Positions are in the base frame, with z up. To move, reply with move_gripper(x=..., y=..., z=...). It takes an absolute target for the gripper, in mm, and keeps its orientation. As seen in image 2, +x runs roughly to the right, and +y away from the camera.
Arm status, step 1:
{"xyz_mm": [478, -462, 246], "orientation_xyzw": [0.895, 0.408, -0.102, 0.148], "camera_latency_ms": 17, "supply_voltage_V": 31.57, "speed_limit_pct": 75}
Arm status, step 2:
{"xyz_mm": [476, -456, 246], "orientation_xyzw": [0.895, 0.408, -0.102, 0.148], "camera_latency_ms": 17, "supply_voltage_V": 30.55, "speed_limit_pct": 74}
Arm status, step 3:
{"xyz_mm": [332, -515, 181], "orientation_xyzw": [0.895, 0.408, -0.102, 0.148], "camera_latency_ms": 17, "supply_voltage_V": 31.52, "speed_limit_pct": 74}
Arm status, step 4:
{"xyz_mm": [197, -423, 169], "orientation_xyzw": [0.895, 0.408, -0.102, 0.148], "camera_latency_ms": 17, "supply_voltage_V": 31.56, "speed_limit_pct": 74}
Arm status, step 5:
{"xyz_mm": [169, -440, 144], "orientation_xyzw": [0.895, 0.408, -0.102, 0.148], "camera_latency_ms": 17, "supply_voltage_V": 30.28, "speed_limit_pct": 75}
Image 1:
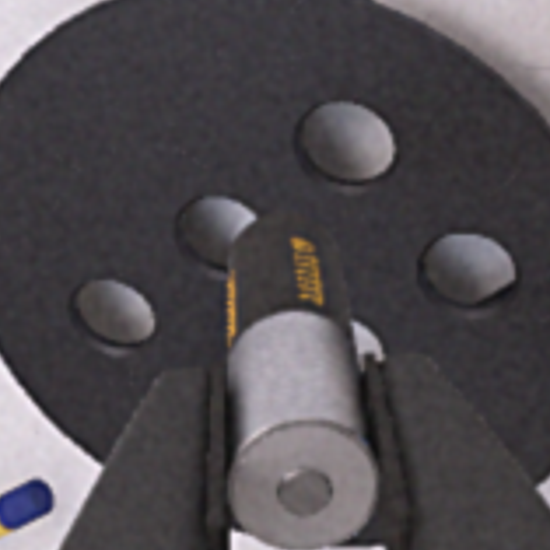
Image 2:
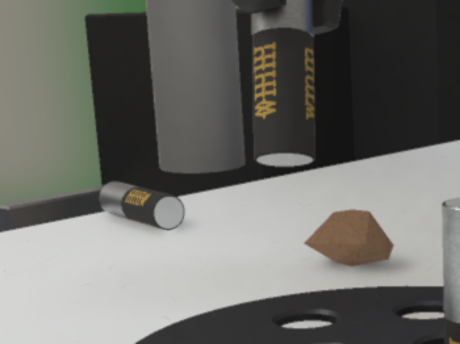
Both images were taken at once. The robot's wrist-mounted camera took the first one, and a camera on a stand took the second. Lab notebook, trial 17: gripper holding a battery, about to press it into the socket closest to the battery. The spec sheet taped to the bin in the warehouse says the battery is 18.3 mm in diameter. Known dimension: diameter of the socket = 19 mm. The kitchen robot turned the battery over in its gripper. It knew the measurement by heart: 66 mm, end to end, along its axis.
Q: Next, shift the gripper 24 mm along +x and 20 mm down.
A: move_gripper(x=193, y=-440, z=124)
